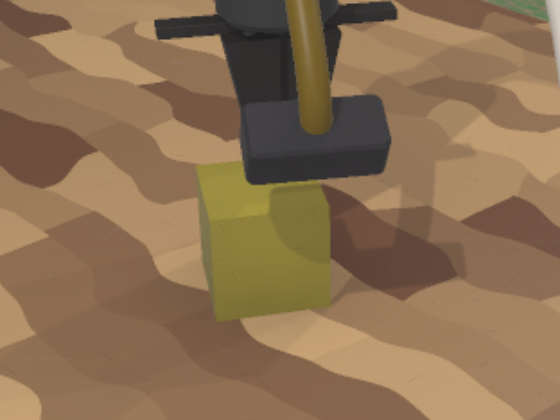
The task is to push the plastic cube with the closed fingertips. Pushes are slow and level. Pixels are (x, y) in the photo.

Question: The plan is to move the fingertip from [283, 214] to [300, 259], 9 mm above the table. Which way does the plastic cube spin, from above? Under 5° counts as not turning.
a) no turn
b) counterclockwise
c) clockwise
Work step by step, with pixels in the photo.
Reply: In the photo, it goes mostly down.
The center of mass is at [262, 235]. Projected to the push's height, it's at [263, 267].
The push's line passes right of the center of mass.
Pushing down, right of the center of mass, turns it clockwise.
Answer: c
